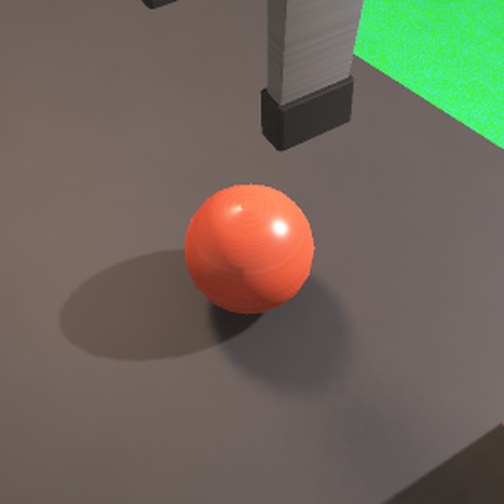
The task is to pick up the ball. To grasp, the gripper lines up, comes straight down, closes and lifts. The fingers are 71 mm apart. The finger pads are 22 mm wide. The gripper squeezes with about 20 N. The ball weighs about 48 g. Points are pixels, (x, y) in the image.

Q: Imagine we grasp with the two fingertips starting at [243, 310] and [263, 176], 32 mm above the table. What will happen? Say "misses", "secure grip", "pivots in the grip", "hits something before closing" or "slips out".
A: secure grip
